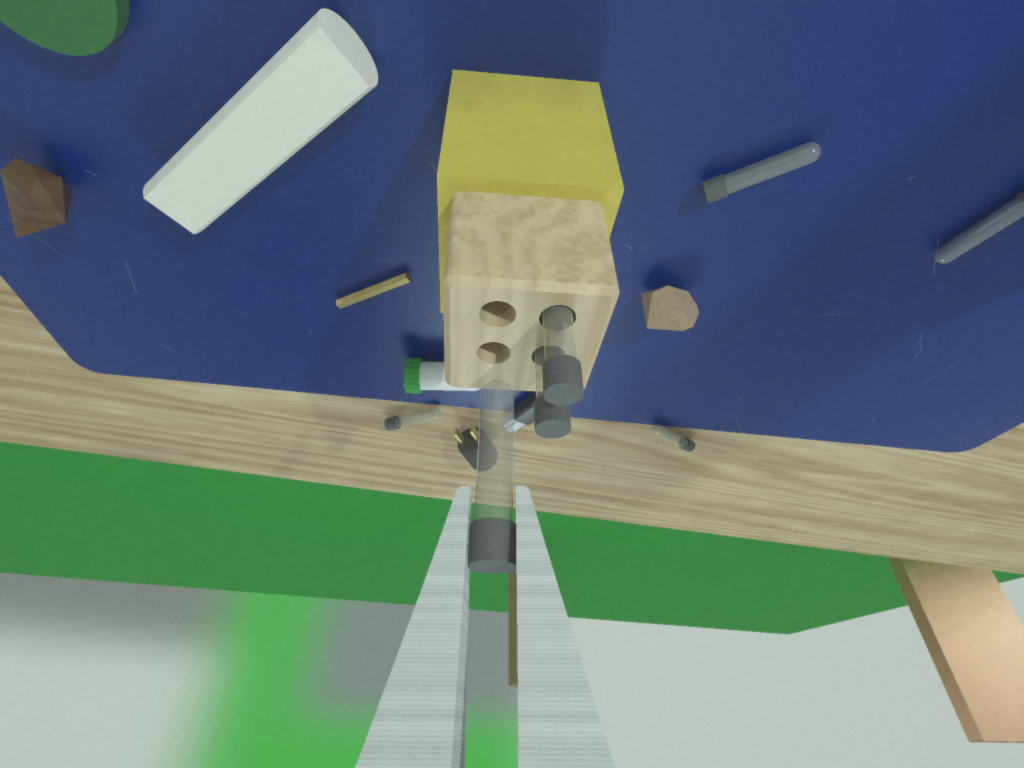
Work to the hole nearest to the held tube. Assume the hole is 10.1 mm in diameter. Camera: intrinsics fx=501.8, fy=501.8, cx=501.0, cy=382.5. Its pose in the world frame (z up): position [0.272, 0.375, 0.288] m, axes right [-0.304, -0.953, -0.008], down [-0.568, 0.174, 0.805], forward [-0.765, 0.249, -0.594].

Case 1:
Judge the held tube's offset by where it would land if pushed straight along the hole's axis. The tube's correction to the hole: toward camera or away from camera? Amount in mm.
Toward camera, 4 mm.
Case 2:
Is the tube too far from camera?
Yes
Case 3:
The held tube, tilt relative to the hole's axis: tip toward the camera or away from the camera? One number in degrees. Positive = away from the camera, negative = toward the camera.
-1
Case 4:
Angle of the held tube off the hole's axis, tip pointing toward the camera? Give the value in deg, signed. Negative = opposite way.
1
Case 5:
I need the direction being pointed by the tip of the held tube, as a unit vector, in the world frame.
[0.01, -0.01, -1.00]
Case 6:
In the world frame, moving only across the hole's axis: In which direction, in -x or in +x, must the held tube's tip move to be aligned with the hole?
+x
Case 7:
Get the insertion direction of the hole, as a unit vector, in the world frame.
[0.00, 0.00, -1.00]
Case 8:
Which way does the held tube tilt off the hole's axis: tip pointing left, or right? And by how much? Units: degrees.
right, 1 degree
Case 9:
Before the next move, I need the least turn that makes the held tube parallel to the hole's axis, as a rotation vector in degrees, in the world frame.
[1, 0, 0]
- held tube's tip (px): [497, 383]
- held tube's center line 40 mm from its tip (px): [492, 540]
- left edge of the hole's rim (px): [479, 314]
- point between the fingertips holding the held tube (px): [493, 488]
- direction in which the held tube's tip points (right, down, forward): [0.02, -0.81, 0.58]
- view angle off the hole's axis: 46 degrees
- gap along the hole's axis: 20 mm
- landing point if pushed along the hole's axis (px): [498, 324]
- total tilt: 1 degree
